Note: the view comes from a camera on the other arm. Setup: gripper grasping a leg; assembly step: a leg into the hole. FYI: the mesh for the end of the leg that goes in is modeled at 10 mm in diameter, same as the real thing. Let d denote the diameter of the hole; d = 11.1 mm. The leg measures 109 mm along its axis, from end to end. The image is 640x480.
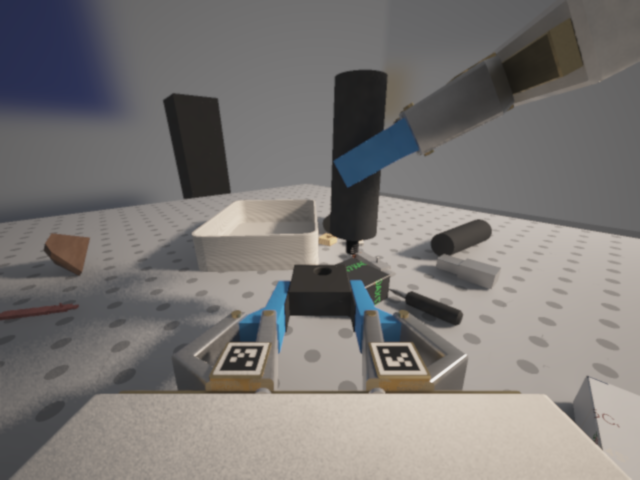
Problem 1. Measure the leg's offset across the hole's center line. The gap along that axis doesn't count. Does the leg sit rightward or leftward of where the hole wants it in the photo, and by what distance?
Rightward, 19.6 mm
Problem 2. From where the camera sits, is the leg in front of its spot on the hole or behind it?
behind
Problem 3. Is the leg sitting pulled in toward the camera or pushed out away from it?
Pushed out away from the camera, 23.6 mm.
